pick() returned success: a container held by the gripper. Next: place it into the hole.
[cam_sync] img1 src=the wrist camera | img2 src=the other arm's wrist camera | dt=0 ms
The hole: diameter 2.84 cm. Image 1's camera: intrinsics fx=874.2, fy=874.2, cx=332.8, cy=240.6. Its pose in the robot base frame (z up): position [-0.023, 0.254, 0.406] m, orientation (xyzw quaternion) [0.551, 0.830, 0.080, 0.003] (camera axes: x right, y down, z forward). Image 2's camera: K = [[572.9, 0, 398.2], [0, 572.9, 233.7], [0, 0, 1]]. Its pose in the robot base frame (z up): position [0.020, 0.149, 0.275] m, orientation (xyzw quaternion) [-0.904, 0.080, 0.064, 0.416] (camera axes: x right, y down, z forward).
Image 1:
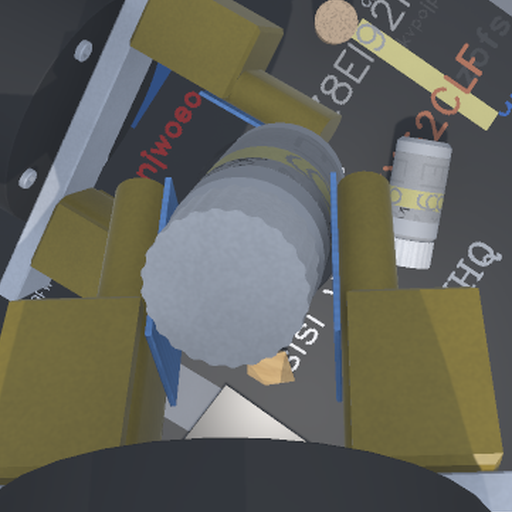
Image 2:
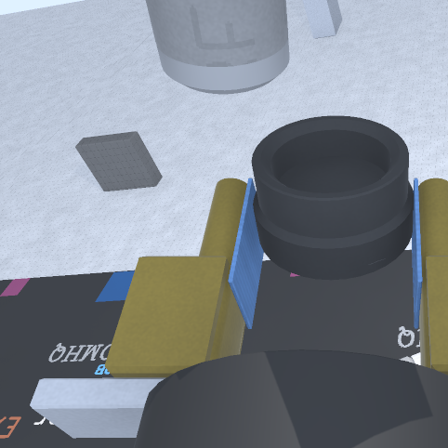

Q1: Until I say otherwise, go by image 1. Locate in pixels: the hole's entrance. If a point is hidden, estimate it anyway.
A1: (263, 236)

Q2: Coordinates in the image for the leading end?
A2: (283, 182)

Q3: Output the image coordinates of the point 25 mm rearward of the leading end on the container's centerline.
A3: (263, 220)

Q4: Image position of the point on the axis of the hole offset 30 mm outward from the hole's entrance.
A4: (252, 282)

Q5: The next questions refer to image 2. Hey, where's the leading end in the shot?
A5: (228, 67)

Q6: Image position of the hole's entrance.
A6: (330, 152)

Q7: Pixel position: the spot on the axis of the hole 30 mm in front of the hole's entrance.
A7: (321, 24)

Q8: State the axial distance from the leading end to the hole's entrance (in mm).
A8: 22.5 mm

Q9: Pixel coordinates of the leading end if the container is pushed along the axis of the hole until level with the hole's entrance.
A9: (245, 160)

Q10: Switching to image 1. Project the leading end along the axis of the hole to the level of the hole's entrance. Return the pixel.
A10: (288, 157)

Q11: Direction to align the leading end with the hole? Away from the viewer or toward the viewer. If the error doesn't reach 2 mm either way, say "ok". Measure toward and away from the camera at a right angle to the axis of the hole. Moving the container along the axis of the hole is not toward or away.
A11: away

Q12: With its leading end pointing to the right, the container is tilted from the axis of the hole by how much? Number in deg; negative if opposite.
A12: 5

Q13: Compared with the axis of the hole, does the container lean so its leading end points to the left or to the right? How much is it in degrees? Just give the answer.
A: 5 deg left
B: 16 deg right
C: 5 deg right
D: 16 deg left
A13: C

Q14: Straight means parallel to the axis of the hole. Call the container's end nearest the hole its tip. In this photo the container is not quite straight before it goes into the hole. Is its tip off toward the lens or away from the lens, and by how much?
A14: Toward the lens, 2°

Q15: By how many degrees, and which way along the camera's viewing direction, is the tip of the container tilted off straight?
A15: 2° toward the camera

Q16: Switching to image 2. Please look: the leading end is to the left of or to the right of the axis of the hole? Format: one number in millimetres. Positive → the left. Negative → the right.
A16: 19.5

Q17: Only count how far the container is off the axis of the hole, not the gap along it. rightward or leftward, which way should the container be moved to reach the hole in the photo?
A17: rightward
